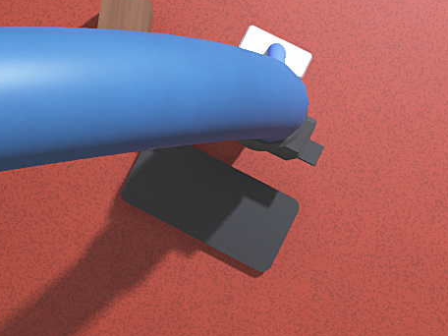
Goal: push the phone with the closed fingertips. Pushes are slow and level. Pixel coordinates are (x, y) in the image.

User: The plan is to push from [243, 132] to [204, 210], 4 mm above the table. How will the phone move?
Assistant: It slides along with almost no turn.
